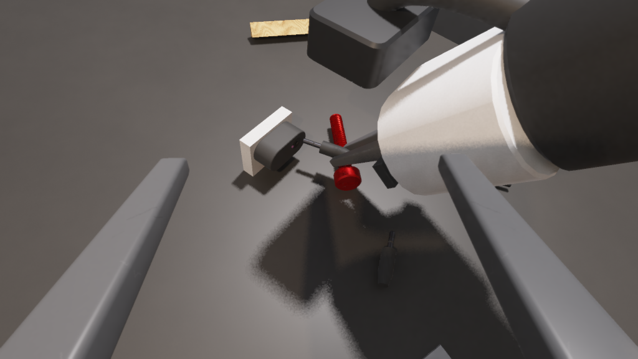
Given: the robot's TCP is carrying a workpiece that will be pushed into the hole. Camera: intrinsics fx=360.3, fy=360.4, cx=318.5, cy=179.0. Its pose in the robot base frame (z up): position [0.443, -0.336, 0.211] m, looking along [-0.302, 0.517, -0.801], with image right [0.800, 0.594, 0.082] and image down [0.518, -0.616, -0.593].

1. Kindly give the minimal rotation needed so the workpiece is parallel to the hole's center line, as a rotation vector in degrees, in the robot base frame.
[0, 1, -15]
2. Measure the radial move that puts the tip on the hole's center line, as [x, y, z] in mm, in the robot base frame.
[0.0, -3.8, -1.5]
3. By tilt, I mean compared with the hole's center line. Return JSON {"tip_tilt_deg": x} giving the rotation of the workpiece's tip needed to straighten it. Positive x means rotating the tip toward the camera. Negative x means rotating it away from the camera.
{"tip_tilt_deg": -8}
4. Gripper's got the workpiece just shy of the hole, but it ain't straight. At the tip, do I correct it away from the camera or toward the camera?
Away
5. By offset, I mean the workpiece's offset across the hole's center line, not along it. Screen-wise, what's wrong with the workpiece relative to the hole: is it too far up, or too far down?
It's too far up on the screen.
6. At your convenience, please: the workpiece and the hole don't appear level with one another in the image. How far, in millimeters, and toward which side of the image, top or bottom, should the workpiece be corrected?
Toward the bottom, 4 mm
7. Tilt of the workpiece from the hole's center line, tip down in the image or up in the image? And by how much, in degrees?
down, 12 degrees
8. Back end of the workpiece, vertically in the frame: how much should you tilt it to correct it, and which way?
12°, down
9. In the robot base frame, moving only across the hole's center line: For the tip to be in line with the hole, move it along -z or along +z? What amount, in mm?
-z, 1 mm
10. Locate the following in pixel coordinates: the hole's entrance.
(296, 142)
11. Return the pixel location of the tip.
(303, 140)
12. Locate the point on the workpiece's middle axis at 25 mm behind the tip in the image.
(336, 151)
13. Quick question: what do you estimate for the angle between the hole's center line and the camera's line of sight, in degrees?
66 degrees
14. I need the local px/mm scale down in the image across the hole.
1.4
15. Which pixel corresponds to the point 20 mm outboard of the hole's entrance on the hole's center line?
(319, 157)
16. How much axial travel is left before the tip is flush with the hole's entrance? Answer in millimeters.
3 mm
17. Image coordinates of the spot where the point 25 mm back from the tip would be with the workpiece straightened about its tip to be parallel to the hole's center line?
(331, 158)
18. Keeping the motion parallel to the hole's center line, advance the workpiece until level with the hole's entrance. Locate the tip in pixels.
(300, 138)
